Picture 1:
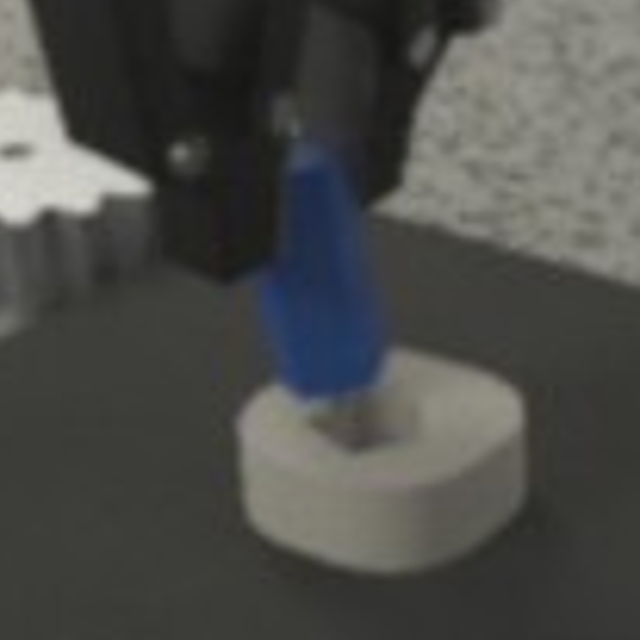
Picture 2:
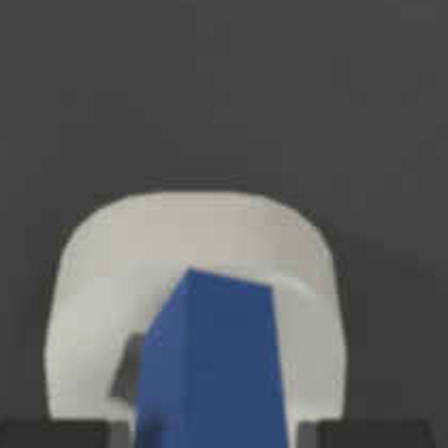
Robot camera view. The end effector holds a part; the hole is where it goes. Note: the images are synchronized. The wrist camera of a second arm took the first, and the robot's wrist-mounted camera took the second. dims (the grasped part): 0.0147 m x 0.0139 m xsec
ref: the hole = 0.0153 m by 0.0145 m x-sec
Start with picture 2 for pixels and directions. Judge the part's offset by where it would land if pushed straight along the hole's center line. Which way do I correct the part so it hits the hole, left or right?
left
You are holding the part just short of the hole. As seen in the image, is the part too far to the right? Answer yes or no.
Yes
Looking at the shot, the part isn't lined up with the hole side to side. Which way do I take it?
Left
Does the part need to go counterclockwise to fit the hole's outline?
Yes
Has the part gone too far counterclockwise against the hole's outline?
No
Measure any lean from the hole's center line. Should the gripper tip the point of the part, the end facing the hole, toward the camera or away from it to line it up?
Toward the camera
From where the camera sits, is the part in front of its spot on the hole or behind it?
in front
